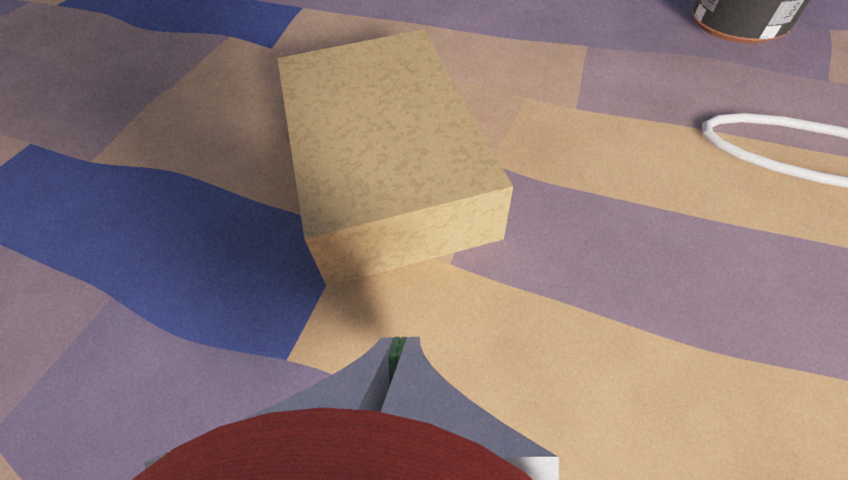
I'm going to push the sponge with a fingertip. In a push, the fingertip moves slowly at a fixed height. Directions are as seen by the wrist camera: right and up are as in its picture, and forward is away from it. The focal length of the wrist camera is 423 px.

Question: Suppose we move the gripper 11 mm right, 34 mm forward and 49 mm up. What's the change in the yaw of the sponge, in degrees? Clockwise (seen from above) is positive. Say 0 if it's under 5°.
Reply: -7

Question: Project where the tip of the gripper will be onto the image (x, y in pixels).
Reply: [437, 204]
